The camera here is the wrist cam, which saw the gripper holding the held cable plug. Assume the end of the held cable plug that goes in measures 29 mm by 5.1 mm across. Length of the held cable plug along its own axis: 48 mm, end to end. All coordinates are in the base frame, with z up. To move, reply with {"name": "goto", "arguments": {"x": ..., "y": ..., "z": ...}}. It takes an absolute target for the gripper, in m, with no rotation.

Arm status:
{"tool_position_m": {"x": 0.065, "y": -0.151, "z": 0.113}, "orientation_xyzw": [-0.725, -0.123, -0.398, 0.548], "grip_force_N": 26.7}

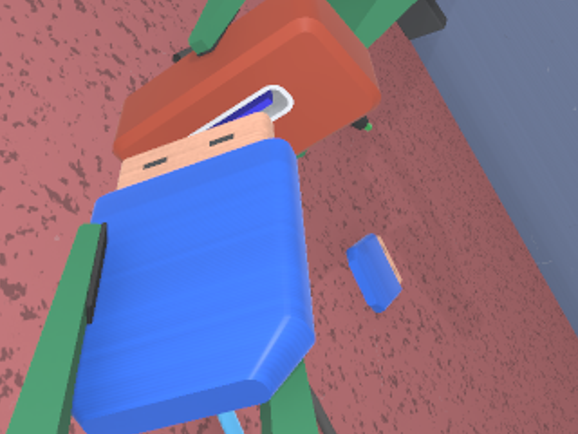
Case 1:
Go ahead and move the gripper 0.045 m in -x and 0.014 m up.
{"name": "goto", "arguments": {"x": 0.020, "y": -0.151, "z": 0.127}}
